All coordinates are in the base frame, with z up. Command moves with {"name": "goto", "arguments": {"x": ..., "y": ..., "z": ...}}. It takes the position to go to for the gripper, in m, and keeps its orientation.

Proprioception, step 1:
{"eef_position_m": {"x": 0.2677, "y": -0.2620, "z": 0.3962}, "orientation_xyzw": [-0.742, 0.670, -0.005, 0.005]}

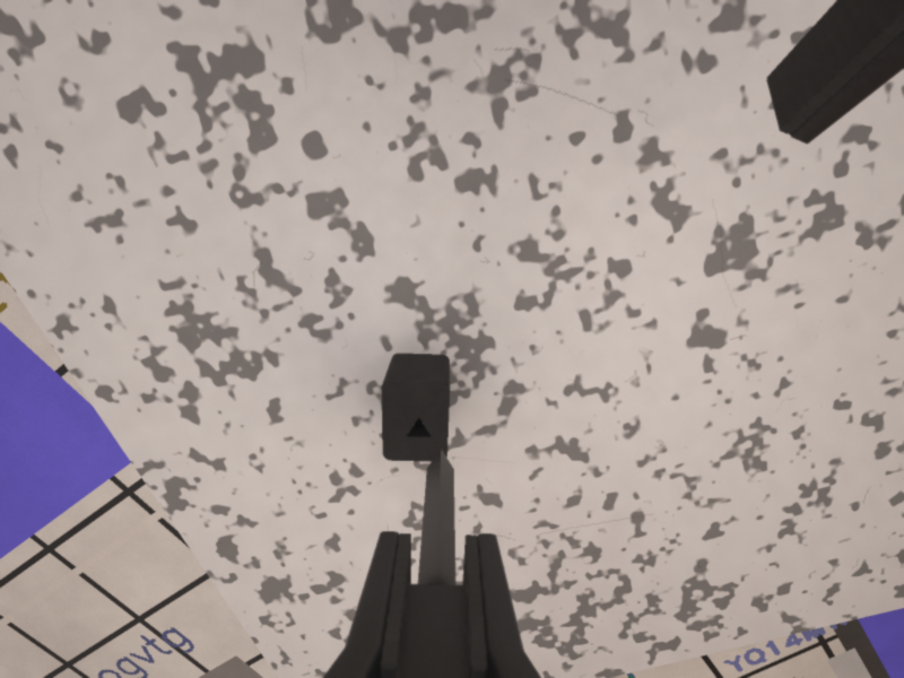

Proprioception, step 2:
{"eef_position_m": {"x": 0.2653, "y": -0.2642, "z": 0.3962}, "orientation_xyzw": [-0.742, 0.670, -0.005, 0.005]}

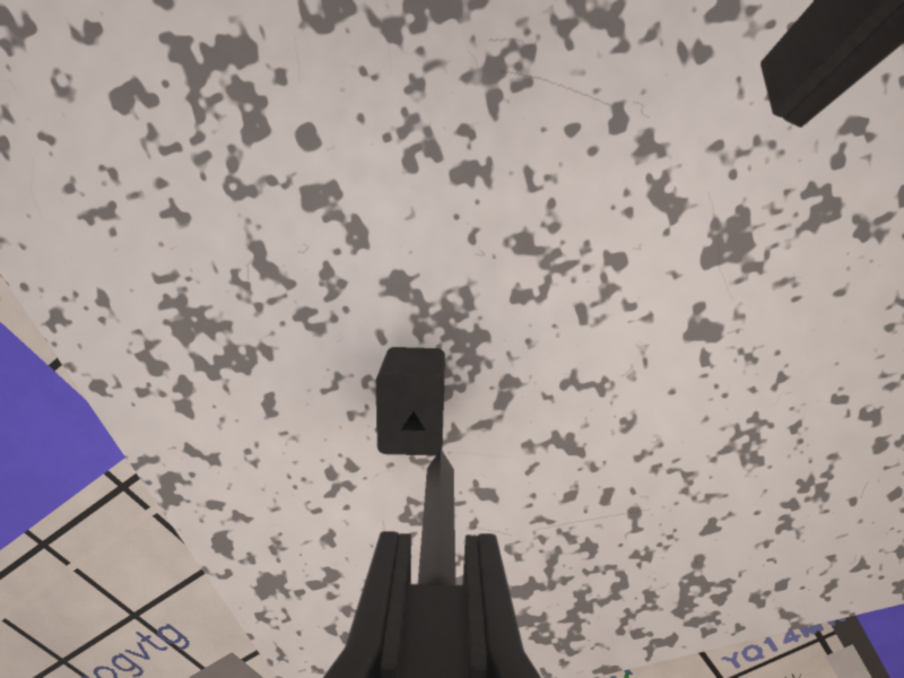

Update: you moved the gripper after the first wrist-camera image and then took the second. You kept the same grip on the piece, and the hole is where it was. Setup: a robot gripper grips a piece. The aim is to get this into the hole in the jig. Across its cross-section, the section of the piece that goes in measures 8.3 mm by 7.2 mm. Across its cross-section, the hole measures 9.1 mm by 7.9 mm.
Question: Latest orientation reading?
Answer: [-0.742, 0.670, -0.005, 0.005]
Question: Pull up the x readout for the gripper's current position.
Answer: 0.2653 m
